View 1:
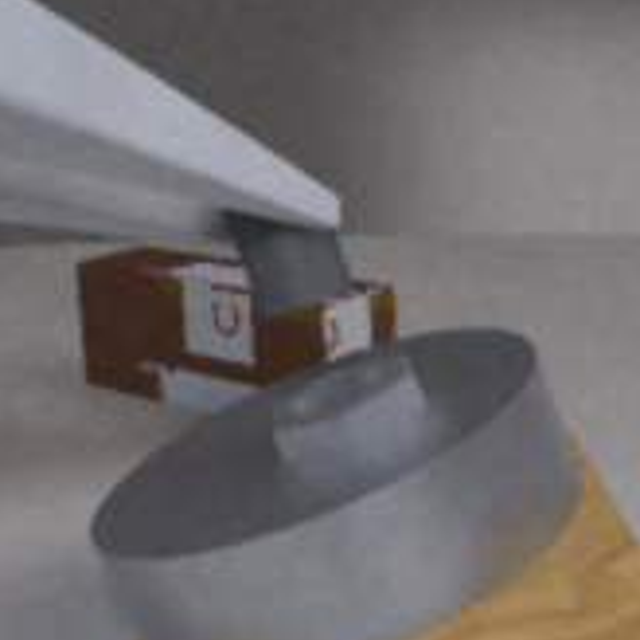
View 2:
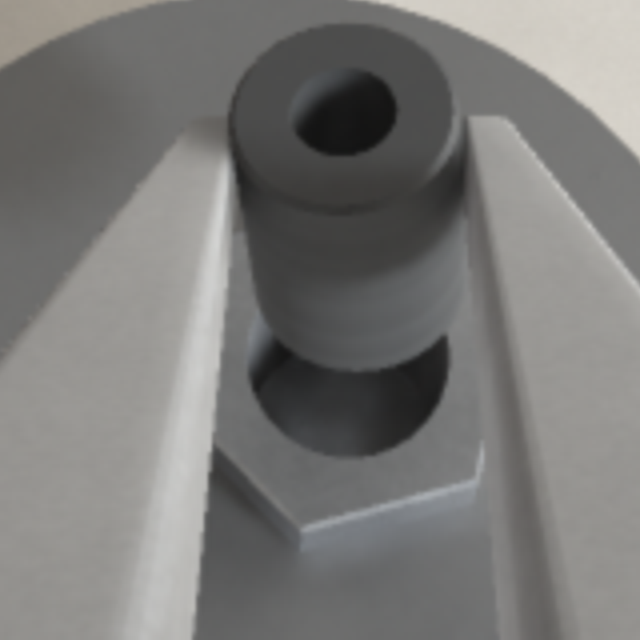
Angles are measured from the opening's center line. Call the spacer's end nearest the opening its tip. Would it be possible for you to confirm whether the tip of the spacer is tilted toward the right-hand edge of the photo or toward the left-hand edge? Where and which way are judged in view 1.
It is tilted toward the left-hand edge.

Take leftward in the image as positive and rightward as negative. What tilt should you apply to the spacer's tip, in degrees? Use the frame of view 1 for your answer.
-4.1°

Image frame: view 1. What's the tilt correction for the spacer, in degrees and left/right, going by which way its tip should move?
4.1° right

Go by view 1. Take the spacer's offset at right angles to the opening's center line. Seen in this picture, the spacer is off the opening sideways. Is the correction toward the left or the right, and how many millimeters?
Toward the left, 0.8 mm

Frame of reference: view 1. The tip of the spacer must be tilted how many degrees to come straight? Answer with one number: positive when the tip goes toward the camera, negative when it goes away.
-11.3°
